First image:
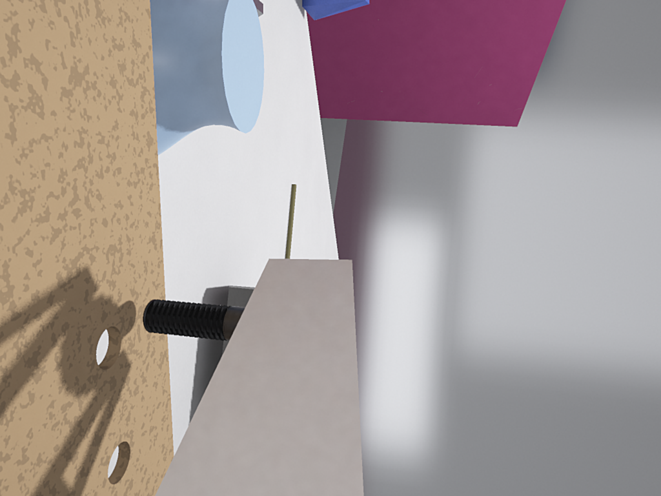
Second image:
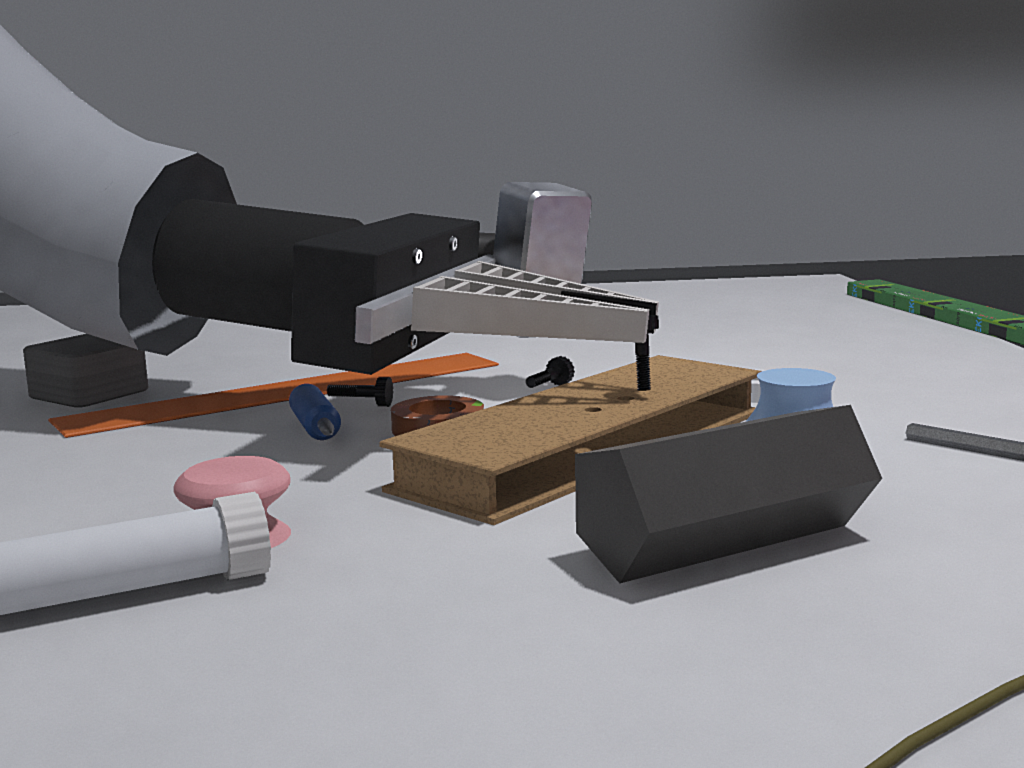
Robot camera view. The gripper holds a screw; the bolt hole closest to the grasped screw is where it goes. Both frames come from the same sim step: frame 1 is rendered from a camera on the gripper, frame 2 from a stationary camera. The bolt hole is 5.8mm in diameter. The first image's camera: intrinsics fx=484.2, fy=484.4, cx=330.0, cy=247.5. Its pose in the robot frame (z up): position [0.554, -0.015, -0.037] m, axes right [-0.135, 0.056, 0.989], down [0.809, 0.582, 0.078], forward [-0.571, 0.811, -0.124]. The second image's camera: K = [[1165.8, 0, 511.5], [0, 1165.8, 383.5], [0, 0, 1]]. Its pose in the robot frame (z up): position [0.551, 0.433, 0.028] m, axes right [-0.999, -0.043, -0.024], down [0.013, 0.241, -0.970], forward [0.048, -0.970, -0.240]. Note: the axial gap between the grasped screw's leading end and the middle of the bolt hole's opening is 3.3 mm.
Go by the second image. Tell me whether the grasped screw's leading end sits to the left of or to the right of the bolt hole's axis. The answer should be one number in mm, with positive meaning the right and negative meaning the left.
6
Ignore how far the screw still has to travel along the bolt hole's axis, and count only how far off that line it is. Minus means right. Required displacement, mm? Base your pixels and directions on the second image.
6 mm
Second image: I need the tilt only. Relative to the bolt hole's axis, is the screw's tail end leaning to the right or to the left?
left
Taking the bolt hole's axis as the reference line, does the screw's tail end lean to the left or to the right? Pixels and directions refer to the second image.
left
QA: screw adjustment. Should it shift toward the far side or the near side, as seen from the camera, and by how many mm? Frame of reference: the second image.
Far side, 1 mm
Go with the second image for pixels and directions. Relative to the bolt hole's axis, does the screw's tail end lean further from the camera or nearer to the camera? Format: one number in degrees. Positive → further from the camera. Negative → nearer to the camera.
5
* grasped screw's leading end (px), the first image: (152, 315)
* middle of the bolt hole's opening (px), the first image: (109, 347)
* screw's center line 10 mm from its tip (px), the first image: (215, 322)
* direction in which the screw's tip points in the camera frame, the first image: [-0.97, -0.06, 0.22]
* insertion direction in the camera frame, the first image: [-0.99, -0.08, 0.12]
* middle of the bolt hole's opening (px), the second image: (625, 398)
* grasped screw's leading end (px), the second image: (644, 389)
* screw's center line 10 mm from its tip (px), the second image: (642, 360)
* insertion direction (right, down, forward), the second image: [0.02, 0.97, 0.24]
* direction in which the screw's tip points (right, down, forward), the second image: [0.06, 0.99, 0.14]
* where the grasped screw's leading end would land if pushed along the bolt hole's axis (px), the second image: (644, 399)
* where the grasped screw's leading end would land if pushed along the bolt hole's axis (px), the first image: (130, 313)
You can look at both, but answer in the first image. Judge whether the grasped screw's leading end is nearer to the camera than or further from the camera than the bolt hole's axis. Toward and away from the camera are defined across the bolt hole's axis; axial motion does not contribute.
further
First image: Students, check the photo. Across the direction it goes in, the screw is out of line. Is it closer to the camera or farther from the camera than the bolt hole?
Farther
